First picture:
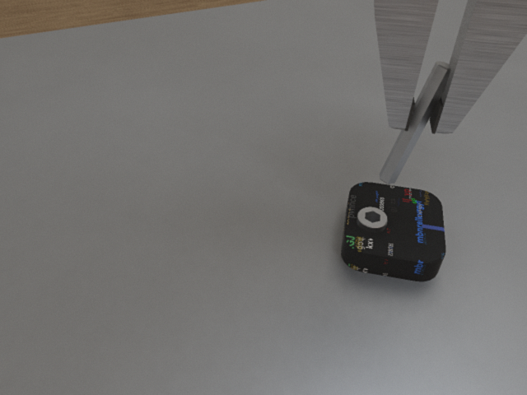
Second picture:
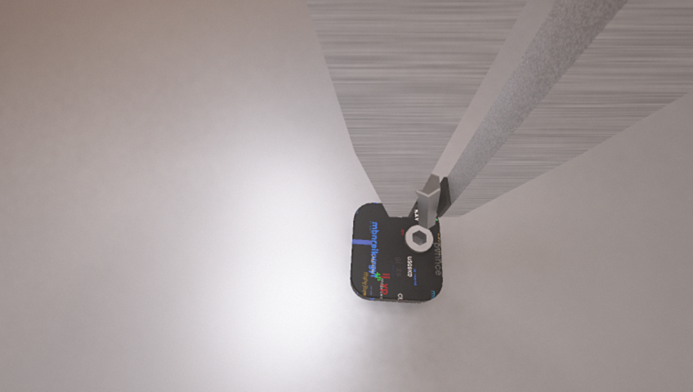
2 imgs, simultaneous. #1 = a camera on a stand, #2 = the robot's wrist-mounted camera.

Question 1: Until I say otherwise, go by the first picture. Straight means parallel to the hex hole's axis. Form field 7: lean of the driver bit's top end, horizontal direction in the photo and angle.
Right, 12°
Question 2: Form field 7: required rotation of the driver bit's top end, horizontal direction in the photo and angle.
Left, 12°
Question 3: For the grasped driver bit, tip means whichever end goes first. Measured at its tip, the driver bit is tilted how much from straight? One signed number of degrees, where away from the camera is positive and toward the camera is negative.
-10°
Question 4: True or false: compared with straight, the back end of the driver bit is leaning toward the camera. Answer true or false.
false
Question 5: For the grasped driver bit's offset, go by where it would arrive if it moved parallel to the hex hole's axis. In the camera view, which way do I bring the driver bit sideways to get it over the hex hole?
To the left
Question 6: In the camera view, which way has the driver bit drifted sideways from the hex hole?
To the right
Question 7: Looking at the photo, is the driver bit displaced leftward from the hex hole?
No
